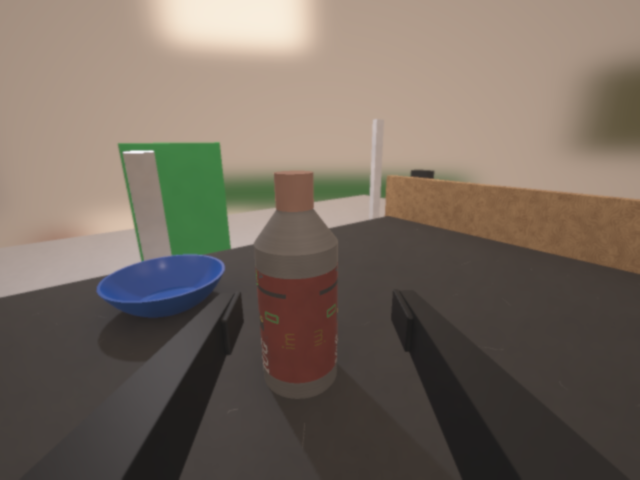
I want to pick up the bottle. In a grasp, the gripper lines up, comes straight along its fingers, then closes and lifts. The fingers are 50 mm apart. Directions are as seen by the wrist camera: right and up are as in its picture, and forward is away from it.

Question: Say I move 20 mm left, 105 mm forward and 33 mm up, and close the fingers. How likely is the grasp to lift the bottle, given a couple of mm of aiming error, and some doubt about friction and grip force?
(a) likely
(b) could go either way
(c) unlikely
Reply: c

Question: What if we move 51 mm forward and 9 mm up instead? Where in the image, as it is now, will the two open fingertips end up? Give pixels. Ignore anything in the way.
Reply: [268, 266] and [367, 264]

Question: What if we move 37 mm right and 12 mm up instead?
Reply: [352, 269] and [500, 267]
